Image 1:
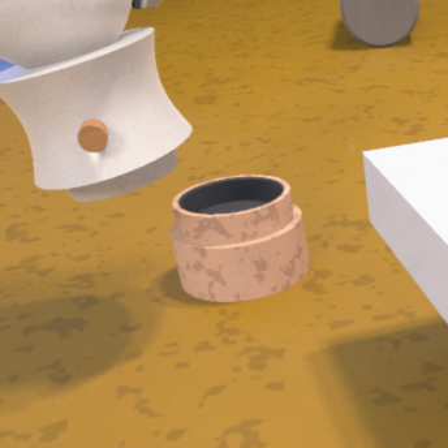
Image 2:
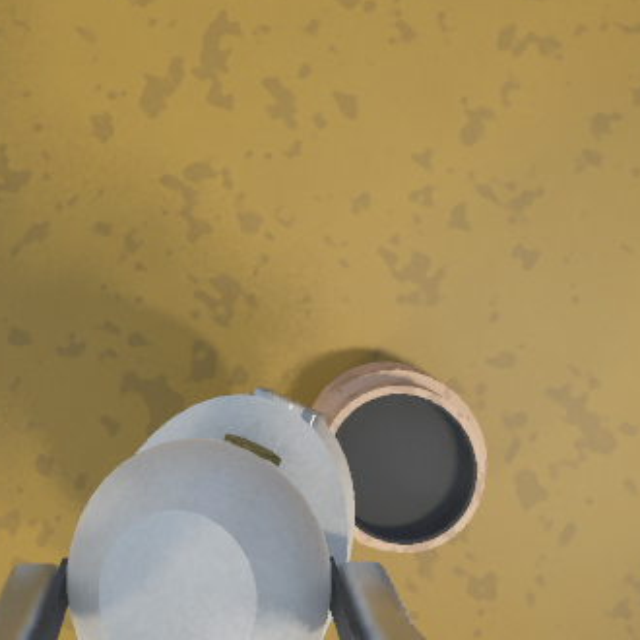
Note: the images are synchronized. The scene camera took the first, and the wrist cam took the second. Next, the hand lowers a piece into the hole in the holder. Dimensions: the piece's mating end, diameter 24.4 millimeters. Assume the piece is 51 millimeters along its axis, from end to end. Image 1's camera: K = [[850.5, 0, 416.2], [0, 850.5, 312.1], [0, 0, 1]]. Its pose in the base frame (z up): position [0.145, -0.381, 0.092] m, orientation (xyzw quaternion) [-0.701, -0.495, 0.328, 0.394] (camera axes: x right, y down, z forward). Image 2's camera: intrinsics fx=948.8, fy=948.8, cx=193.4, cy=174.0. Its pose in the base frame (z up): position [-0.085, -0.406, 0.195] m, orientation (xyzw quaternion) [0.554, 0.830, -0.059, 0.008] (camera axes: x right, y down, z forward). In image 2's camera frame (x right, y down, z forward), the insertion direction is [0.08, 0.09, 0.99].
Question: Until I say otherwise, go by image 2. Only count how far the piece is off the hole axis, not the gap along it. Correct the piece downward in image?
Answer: No

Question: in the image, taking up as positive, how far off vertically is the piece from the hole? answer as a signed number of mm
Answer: -7.2 mm

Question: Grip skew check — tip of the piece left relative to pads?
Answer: no

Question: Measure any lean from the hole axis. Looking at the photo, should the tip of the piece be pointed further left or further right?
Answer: It should be pointed further left.

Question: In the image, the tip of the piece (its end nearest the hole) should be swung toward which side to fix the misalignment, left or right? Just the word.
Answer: left

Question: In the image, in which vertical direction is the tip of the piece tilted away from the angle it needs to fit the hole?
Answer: Down
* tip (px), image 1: (126, 179)
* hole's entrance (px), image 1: (231, 194)
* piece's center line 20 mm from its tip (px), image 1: (87, 89)
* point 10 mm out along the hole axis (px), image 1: (224, 155)
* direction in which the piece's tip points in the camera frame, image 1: [0.25, 0.86, 0.45]
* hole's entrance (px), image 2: (401, 468)
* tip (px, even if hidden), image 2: (246, 528)
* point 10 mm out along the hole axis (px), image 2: (410, 481)
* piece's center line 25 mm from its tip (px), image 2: (218, 555)
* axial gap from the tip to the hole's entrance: 13.2 mm
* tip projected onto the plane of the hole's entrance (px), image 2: (247, 507)
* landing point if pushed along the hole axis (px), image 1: (140, 235)
